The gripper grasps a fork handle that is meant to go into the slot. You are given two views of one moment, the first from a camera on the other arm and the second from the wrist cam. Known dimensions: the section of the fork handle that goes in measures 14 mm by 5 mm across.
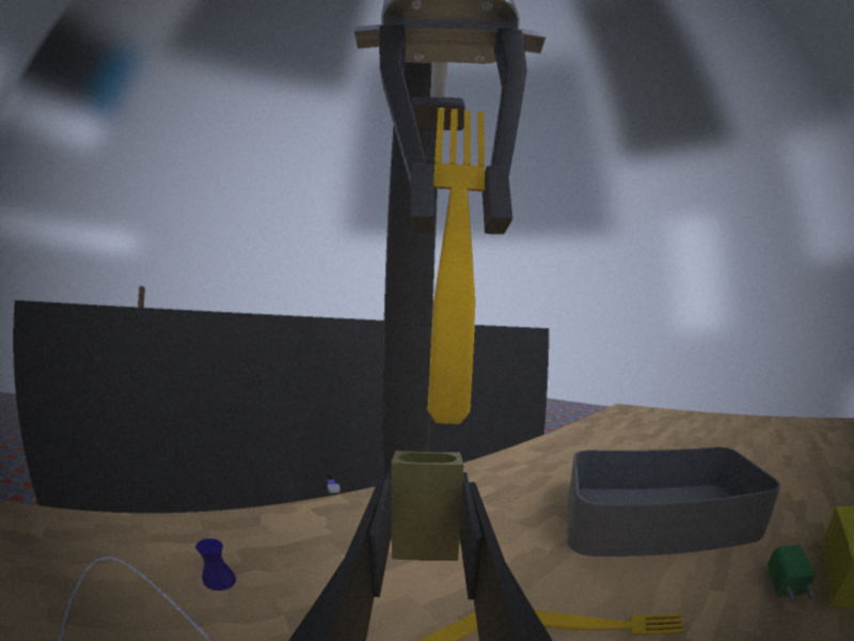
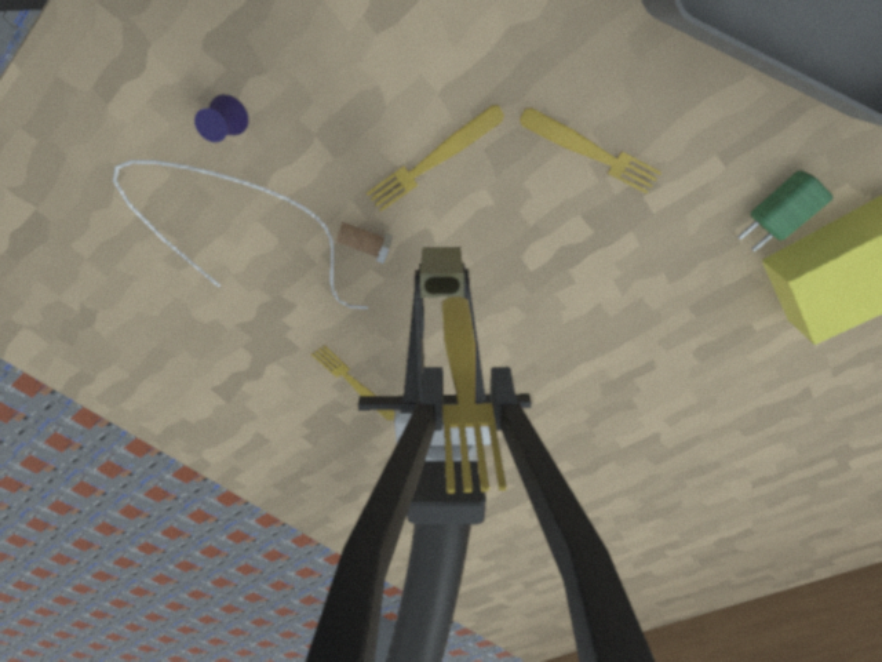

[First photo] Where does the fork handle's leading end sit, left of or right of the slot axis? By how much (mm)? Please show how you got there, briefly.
Leading end at [447, 422], slot at [427, 457]
Gap along the axis ≈ 13.0 mm
Pushed straight in, it lands at [446, 459]
Its miss has a component of 19.1 px right
Scale that way ≈ 2.96 px/mm
Offset = 19.1 / 2.96 = 6.5 mm
So: 6.5 mm right
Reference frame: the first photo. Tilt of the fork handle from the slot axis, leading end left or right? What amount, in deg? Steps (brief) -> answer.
Leading end at [447, 422]
50 mm back along its center line: [455, 273]
If it were straight, that would be at [451, 273]
The difference has a component of 4.4 px right
At about 2.96 px/mm, that's 4.4 / 2.96 = 1.5 mm
Its back end leans asin(1.5 / 50) = 2° that way, so its leading end points left
So: 2° left
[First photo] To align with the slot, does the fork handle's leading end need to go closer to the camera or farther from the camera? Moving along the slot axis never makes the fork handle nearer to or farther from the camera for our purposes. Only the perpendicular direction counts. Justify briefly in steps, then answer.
The first photo: leading end at [447, 422], slot at [427, 457]
The second photo: leading end at [454, 299], slot at [442, 285]
Let g be the gap along the axis, d the offset away from the first photo's camera, and s the offset to the right in the first photo
s ≈ 6.5 mm
In the first photo it looks 11.9 mm out along the axis: 0.95 g + 0.3 d - 0.01 s = 11.9
In the second photo it looks 7.1 mm out along the axis: 0.44 g - 0.9 d + 0.02 s = 7.1
Solving: g = 13.0 mm, d = -1.4 mm
So: Farther
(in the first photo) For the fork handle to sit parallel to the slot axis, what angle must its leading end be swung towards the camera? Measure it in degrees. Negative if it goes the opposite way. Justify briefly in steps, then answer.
If it were straight, the fork handle would be seen about 79° from end-on
It's seen about 77° from end-on
Its back end leans 79 - 77 = 2° closer to the camera, so its leading end points farther from the camera
So: 2
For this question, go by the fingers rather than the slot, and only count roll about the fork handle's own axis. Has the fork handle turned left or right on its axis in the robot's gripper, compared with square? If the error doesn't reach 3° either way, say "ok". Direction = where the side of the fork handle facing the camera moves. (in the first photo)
ok
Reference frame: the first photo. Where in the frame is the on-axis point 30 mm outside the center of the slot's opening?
[429, 371]
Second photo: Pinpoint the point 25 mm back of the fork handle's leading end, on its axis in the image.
[457, 325]
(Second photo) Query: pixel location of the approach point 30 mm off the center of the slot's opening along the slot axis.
[442, 313]
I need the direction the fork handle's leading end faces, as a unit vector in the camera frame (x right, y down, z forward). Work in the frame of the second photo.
[-0.03, -0.55, 0.84]
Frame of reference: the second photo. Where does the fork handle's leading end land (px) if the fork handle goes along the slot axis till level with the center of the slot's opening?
[453, 288]
